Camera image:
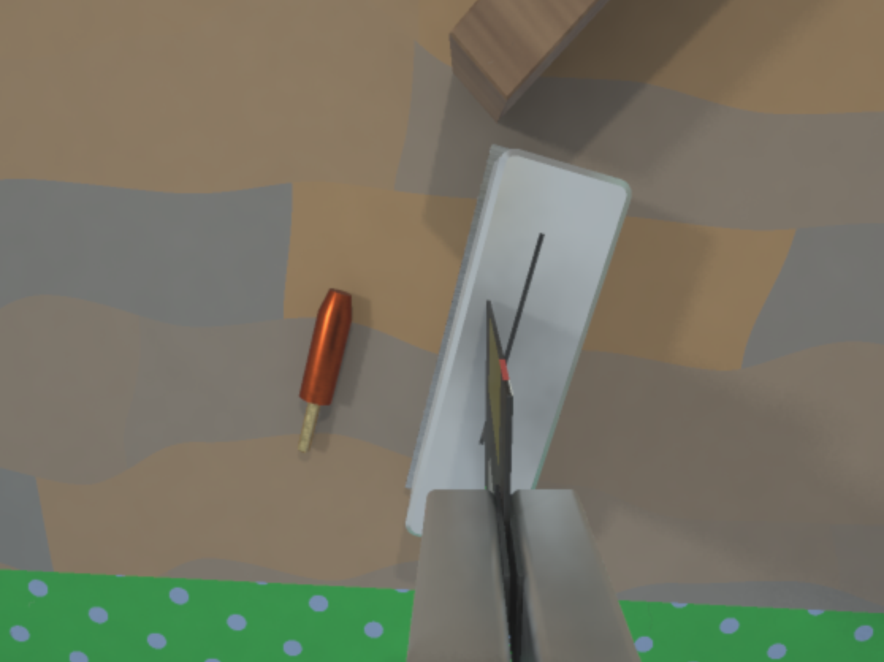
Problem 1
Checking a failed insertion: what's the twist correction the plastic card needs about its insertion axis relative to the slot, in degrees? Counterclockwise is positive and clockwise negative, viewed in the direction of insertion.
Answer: -14.8°
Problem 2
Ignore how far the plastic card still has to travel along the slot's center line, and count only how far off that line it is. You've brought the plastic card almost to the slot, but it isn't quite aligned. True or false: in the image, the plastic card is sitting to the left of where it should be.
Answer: True
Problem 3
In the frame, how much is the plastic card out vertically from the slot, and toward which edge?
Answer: 15.7 mm, toward the bottom edge
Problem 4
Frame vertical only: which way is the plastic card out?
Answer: Toward the bottom
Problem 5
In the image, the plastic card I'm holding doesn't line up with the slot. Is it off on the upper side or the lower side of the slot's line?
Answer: lower
